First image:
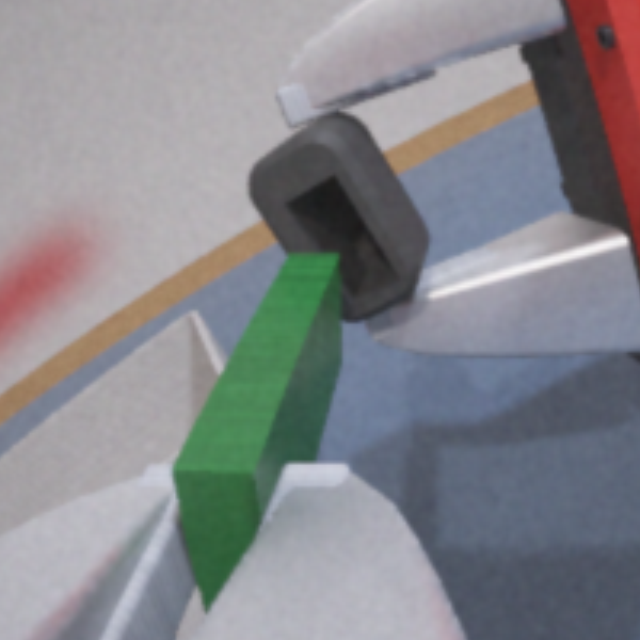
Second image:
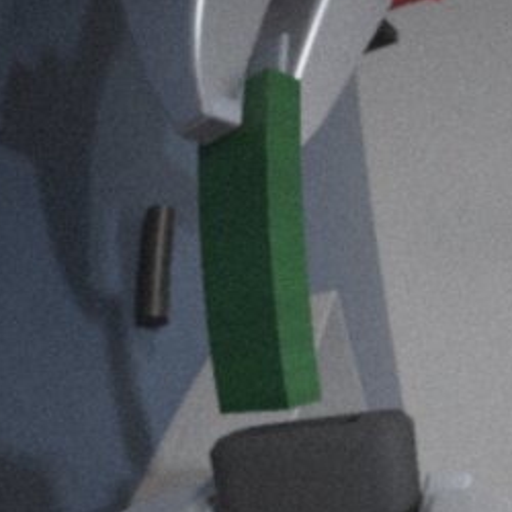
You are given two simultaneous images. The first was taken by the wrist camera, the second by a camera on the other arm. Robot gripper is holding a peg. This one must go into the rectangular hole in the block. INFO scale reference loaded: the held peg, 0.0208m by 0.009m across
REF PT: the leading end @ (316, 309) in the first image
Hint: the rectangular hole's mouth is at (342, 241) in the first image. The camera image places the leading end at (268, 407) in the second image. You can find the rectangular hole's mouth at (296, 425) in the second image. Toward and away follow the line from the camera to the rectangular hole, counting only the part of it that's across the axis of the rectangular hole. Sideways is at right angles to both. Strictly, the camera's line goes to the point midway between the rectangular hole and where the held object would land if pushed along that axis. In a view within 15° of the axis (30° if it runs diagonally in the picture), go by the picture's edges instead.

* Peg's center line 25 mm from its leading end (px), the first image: (290, 374)
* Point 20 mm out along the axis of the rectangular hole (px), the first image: (318, 284)
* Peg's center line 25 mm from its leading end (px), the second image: (252, 278)
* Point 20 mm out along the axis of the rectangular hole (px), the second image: (284, 309)
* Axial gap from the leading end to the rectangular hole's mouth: 3.0 mm
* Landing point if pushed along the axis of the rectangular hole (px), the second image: (270, 422)
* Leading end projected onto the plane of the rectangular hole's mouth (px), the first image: (319, 302)
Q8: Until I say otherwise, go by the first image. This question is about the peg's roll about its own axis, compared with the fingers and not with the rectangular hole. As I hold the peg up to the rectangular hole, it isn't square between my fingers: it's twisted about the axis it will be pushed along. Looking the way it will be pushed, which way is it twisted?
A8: Clockwise
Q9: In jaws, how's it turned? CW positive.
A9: +5°
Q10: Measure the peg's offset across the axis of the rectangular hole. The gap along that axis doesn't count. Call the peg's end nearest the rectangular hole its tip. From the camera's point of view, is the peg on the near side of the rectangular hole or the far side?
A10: The far side.
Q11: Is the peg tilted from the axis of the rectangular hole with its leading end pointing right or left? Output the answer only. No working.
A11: Left
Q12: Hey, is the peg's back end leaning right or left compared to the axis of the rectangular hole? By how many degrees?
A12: 2 degrees right
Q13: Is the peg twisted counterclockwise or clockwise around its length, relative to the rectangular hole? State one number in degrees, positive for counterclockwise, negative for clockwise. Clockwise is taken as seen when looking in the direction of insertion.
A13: -31
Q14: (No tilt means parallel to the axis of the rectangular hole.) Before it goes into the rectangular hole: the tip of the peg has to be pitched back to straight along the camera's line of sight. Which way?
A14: Toward the lens
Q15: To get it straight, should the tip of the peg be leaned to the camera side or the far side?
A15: Lean it 2° to the camera side.
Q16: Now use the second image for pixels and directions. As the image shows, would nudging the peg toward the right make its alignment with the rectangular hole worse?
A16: No
